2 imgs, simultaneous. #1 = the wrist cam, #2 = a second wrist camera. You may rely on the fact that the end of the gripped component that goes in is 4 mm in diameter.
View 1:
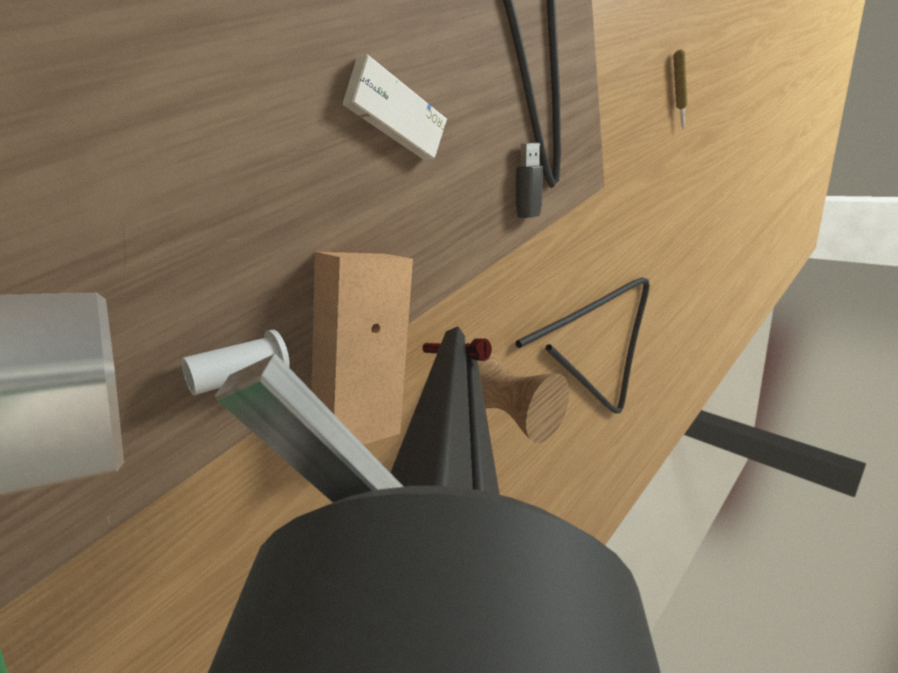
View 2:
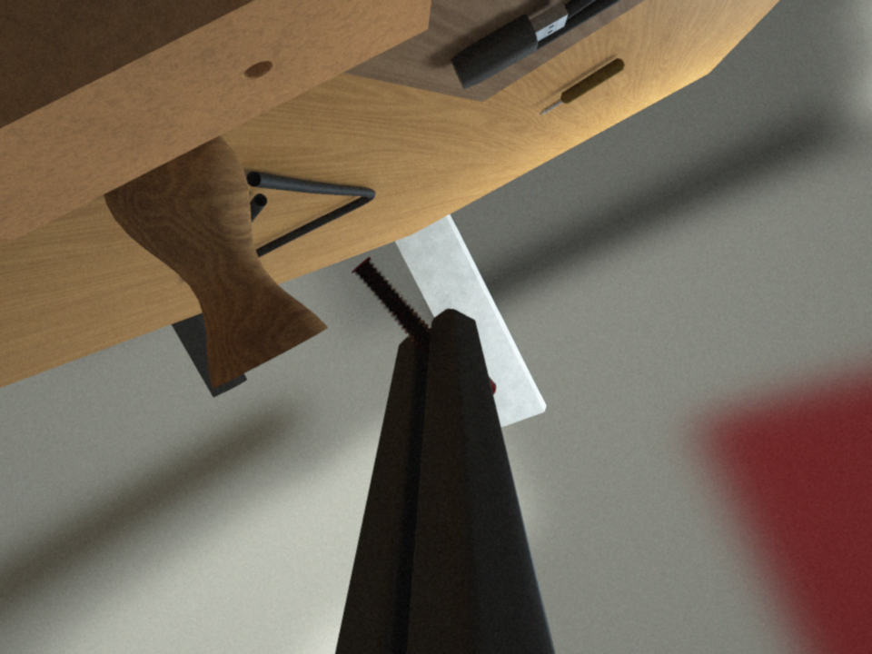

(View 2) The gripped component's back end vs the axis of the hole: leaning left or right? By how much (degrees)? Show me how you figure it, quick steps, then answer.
Tip at [360, 264]
10 mm back along its center line: [402, 312]
If it were straight, that would be at [390, 320]
The difference has a component of 14.7 px right
At about 6.33 px/mm, that's 14.7 / 6.33 = 2.3 mm
Its back end leans asin(2.3 / 10) = 13° that way, so its tip points left
Answer: Right, 13°
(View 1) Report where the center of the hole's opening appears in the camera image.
[375, 328]
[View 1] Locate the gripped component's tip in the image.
[425, 347]
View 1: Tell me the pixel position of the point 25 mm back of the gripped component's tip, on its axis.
[475, 349]
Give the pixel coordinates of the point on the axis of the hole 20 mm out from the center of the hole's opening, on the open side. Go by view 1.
[405, 340]
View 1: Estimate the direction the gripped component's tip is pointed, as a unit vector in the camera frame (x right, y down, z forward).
[-0.70, 0.00, 0.71]
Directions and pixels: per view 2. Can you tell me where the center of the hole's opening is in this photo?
[258, 70]
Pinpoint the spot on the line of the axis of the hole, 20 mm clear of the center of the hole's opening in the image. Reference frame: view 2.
[321, 191]
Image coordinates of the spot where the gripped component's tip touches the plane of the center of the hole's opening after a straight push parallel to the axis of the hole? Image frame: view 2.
[258, 70]
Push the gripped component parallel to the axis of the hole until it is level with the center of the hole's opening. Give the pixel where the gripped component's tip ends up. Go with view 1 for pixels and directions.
[375, 328]
